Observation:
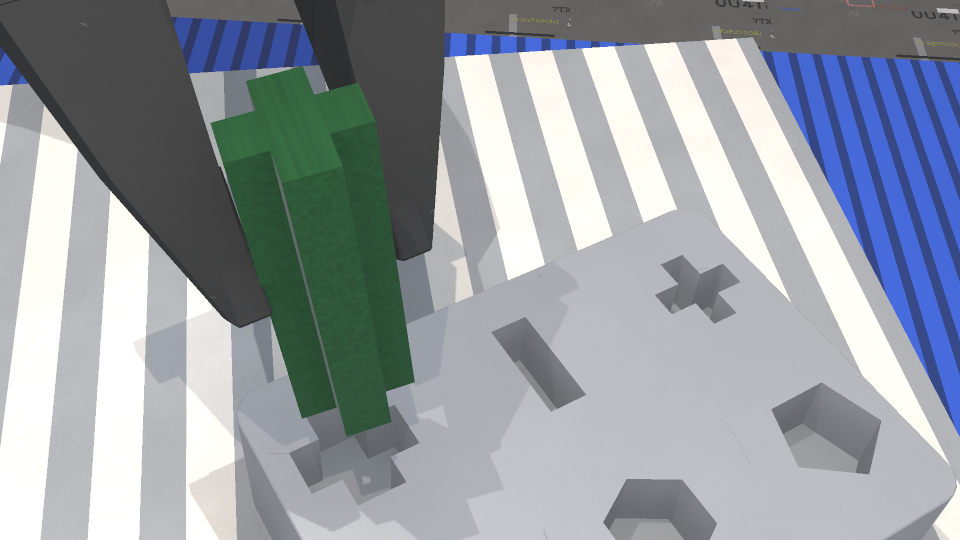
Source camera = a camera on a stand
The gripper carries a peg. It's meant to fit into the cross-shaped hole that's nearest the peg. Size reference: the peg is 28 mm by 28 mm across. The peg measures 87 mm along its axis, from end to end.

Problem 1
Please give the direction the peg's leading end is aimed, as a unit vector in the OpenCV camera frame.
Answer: [0.04, 0.62, 0.78]
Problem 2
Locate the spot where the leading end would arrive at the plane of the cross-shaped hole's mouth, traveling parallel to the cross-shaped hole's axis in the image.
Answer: (356, 444)
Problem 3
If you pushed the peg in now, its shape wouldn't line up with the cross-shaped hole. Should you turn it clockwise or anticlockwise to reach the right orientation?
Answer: Turn it anticlockwise.
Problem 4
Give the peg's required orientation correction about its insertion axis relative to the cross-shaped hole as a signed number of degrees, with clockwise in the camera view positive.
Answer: -11°
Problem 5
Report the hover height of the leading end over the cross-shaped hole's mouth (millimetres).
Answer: 28 mm
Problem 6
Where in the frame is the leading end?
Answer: (352, 382)
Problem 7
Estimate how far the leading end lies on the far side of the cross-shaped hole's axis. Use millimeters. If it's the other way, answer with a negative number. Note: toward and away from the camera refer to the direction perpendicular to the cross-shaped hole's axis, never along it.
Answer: +1
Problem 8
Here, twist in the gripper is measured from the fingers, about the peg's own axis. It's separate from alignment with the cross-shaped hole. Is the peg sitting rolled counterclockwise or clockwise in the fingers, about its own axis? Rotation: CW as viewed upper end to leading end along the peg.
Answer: Clockwise
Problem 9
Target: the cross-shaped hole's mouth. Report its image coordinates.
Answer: (354, 447)
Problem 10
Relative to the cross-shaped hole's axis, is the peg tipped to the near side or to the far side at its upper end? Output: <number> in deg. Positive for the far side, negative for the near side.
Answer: -2
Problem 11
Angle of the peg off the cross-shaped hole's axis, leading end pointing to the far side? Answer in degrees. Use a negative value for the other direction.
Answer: +2
